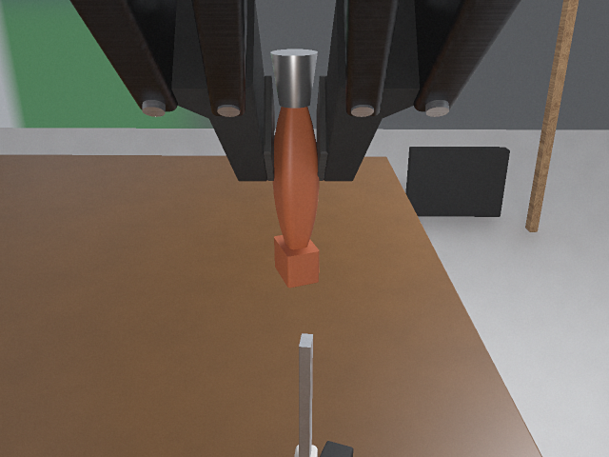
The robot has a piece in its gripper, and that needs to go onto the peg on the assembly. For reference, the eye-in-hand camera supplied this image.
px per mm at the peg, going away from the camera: 1.6
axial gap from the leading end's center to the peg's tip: 28.0 mm
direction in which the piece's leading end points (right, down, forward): [0.01, 0.90, 0.43]
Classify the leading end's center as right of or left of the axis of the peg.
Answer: left
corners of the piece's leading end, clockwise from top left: (274, 266), (303, 261), (319, 282), (288, 288)
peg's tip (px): (306, 340)
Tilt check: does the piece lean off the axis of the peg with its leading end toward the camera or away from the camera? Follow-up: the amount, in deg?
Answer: away, 4 deg
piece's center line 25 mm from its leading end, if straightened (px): (296, 202)
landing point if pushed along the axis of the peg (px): (296, 346)
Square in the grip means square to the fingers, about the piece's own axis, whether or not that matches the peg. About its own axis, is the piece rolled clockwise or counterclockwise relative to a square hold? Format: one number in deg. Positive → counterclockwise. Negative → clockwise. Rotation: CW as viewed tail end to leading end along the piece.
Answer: +19
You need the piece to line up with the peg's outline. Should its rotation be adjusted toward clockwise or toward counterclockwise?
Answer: It should be adjusted toward clockwise.
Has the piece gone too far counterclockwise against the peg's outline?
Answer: Yes
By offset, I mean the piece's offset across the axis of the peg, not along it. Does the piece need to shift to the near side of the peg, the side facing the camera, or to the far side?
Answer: far
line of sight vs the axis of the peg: 56 deg
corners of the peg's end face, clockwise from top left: (301, 333), (313, 334), (310, 347), (298, 346)
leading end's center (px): (296, 274)
